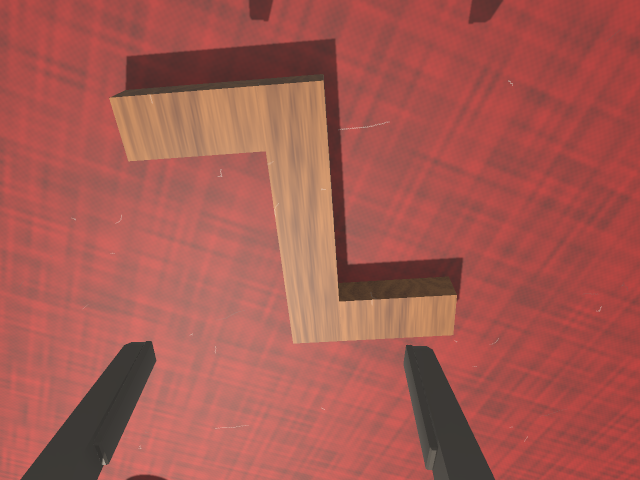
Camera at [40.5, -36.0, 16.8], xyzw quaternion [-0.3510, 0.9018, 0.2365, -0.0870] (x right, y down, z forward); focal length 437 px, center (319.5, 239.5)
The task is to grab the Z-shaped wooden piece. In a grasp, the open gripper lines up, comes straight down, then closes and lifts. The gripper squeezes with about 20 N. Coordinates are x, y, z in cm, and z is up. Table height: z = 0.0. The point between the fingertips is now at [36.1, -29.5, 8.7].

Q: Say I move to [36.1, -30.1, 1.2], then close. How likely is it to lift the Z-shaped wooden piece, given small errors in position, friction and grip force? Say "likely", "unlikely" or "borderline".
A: borderline

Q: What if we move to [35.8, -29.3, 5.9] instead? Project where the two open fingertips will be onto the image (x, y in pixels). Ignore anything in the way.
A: [191, 296] and [392, 298]

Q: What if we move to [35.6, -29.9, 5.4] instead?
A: [210, 279] and [407, 282]
